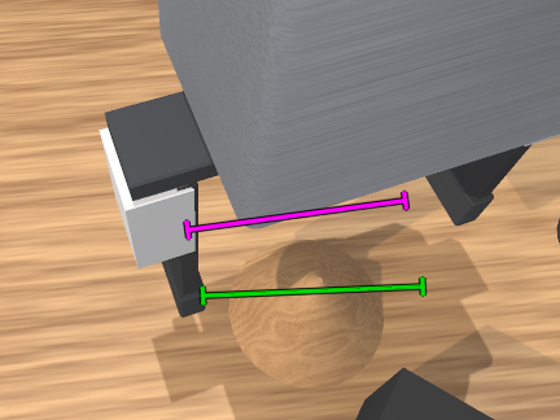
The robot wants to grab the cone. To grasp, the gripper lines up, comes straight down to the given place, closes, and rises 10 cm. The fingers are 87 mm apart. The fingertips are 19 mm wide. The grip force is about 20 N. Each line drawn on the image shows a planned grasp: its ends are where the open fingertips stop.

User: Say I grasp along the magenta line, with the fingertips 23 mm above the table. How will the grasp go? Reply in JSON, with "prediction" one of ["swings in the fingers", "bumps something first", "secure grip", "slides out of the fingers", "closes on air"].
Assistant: {"prediction": "closes on air"}
